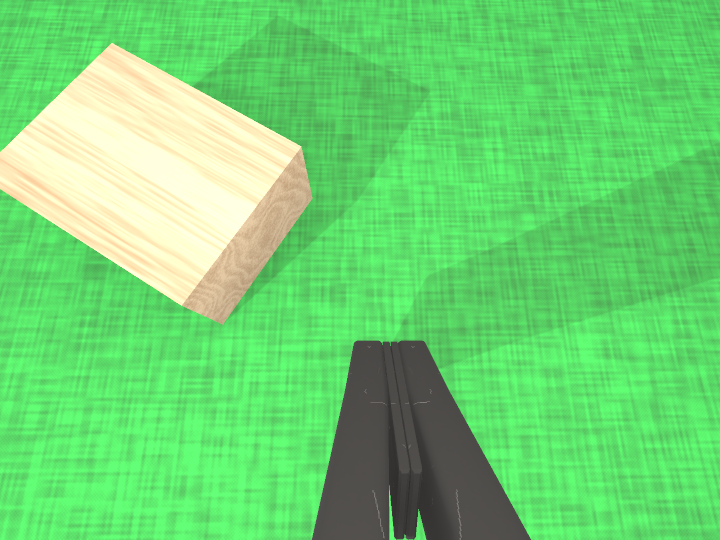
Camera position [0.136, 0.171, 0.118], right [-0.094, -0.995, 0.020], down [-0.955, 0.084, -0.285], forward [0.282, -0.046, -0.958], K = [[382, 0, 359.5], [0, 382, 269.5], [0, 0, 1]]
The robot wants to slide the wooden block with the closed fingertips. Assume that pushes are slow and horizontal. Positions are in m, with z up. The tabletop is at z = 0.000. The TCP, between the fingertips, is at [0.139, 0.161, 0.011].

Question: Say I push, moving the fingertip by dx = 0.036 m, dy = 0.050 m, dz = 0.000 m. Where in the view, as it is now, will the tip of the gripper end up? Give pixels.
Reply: [203, 258]

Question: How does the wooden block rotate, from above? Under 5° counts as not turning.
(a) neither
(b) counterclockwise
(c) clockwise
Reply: c
